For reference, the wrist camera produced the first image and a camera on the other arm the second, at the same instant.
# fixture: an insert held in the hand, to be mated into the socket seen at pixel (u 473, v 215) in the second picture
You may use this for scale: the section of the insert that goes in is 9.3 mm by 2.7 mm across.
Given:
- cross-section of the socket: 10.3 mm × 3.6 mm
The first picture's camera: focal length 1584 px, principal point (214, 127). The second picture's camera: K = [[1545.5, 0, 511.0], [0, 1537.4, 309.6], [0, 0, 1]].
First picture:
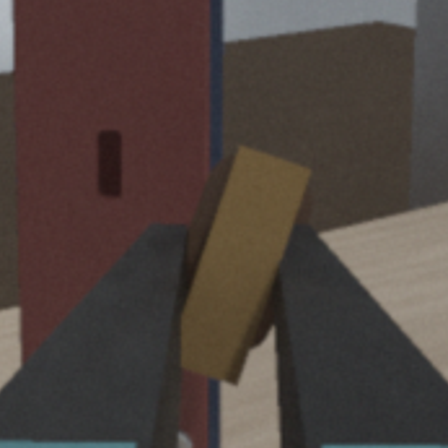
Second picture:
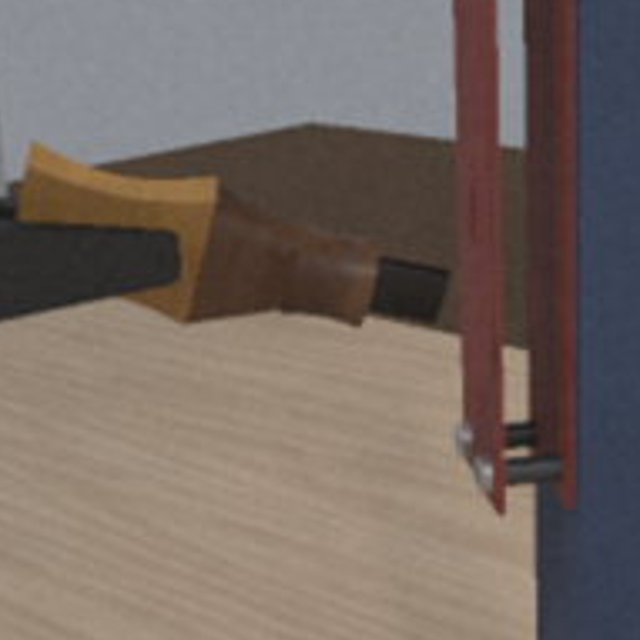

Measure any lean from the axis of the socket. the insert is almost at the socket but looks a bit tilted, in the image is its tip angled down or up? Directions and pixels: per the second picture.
its tip is angled down.

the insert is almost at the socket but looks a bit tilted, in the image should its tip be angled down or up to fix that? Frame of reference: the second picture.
its tip should be angled up.

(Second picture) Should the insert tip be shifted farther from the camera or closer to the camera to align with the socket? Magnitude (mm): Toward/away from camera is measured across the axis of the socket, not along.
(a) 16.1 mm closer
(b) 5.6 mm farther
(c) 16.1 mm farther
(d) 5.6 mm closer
c

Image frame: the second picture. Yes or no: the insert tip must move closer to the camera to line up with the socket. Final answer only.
No

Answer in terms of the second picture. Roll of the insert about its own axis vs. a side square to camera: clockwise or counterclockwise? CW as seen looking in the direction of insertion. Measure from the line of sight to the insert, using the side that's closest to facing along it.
Clockwise

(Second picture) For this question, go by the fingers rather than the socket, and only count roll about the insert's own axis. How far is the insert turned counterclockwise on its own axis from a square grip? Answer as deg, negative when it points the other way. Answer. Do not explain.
-18.5

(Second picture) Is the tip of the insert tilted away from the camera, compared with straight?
Yes

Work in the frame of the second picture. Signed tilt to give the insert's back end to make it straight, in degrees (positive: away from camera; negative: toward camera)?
+3.4°

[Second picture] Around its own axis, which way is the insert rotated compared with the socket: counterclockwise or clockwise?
Clockwise
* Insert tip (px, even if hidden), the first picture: (240, 240)
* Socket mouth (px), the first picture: (109, 164)
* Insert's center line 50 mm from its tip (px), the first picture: (239, 258)
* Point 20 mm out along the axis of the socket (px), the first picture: (97, 203)
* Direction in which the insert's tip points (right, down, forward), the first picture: [0.02, 0.03, 1.00]
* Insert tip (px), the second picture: (442, 296)
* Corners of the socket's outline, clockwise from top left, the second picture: (470, 183), (474, 188), (476, 248), (471, 243)
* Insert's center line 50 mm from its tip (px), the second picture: (117, 236)
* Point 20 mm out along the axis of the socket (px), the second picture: (354, 223)
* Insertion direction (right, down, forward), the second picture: [0.97, -0.08, 0.22]
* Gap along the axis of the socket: 9.1 mm
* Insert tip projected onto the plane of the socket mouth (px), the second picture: (499, 292)
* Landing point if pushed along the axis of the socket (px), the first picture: (239, 221)
